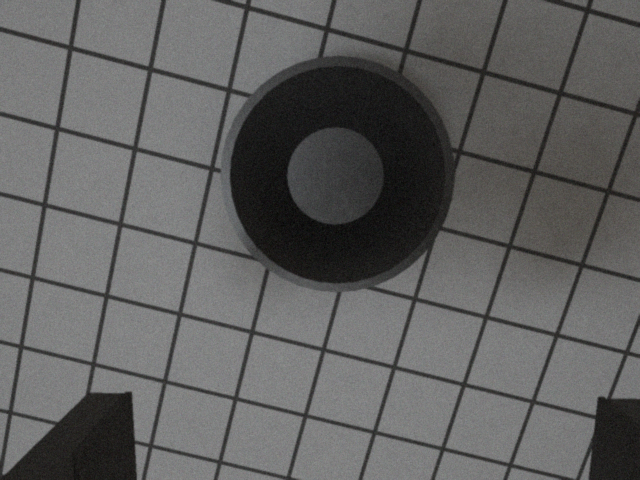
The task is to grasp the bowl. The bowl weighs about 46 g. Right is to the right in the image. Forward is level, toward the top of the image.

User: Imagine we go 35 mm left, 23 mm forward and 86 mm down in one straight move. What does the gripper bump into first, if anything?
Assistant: The bowl
